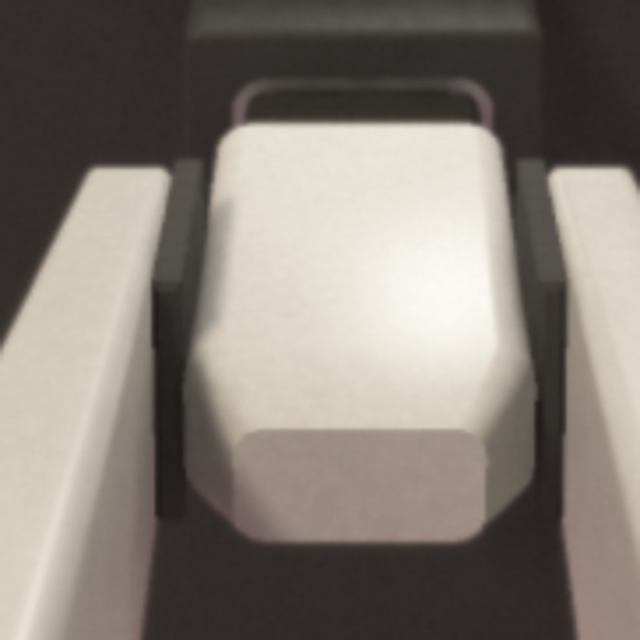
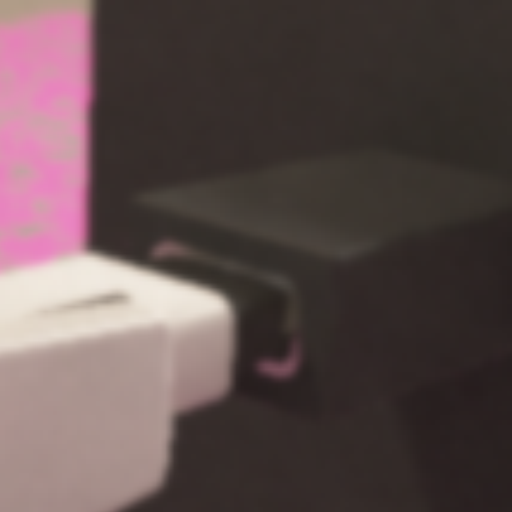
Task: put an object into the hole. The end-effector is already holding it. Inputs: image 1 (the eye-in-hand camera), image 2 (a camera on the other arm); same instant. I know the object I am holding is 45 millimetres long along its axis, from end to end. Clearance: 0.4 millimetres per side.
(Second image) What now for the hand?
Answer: It's lined up and straight, so guide it straight in.
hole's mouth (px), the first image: (363, 138)
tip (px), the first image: (359, 137)
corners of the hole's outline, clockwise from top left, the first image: (244, 89), (481, 89), (480, 187), (245, 187)
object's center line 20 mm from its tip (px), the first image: (359, 264)
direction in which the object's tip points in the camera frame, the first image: [0.00, -0.21, 0.98]
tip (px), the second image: (220, 306)
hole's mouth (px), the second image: (223, 308)
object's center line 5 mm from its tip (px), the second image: (181, 316)
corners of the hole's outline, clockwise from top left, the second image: (158, 248), (296, 290), (291, 370), (155, 325)
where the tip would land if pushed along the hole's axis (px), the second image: (221, 305)
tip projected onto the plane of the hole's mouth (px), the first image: (359, 136)
